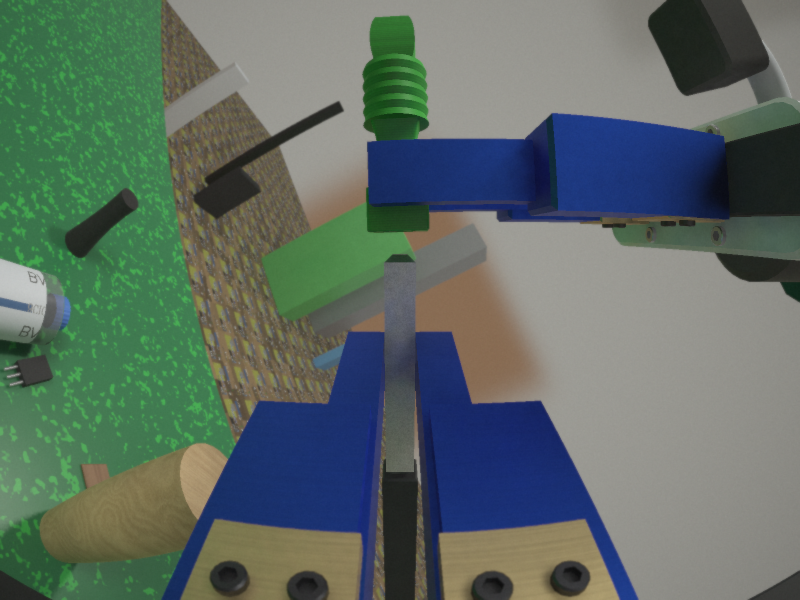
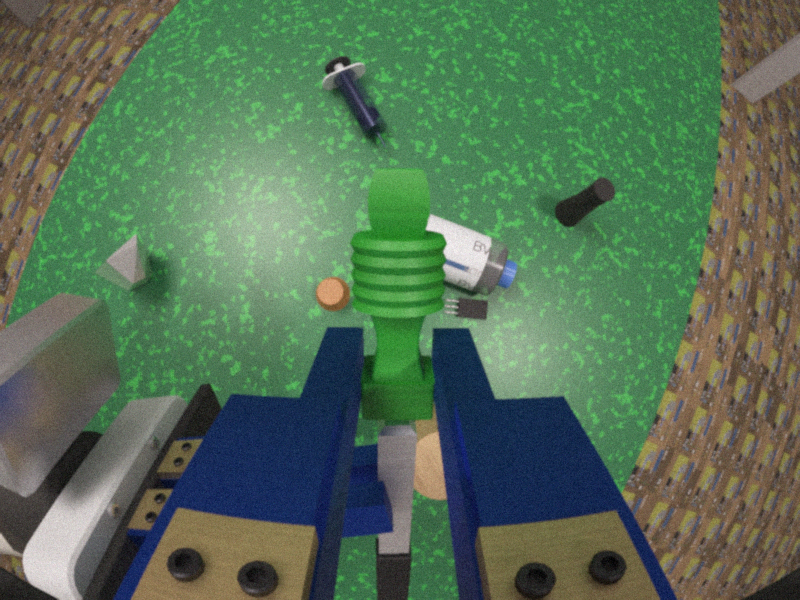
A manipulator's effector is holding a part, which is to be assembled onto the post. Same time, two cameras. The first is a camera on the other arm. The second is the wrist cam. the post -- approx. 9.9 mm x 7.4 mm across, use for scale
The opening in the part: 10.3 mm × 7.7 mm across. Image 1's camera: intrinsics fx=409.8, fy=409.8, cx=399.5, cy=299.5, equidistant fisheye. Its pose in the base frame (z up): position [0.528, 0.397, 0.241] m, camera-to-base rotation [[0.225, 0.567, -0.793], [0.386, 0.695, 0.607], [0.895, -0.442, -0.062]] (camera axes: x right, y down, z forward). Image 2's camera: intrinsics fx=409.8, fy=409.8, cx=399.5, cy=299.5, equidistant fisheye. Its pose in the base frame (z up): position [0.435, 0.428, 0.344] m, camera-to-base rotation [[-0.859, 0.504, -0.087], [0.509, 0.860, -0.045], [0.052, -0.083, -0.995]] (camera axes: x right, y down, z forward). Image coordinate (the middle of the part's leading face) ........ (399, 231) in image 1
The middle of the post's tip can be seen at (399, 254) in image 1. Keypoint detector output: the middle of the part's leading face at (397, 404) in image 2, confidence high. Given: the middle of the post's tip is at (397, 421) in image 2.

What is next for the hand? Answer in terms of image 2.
Turn the part 3° counterclockwise, as seen from its back end. Then push it straight on.
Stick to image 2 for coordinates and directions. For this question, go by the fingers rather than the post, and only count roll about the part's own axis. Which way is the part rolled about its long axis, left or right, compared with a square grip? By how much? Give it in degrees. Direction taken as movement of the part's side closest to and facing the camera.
0°
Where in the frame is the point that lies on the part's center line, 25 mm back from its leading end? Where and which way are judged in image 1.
(396, 131)
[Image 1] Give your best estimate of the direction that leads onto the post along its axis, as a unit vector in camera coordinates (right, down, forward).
[0.00, 0.99, 0.13]
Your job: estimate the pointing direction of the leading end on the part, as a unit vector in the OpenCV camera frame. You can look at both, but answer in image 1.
[0.03, 0.99, 0.15]
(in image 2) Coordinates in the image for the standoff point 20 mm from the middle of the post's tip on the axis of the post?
(399, 353)
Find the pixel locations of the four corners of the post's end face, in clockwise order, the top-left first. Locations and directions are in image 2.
(384, 416), (408, 416), (409, 425), (385, 425)
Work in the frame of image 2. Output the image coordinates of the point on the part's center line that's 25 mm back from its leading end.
(398, 311)
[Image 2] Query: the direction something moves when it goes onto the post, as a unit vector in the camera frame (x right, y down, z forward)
[-0.03, 0.93, 0.37]
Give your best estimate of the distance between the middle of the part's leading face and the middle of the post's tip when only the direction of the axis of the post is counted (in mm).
6
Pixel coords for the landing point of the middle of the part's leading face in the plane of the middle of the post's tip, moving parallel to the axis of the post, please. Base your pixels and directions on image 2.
(397, 421)
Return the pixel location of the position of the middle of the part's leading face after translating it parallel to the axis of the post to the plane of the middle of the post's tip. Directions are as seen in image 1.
(399, 254)
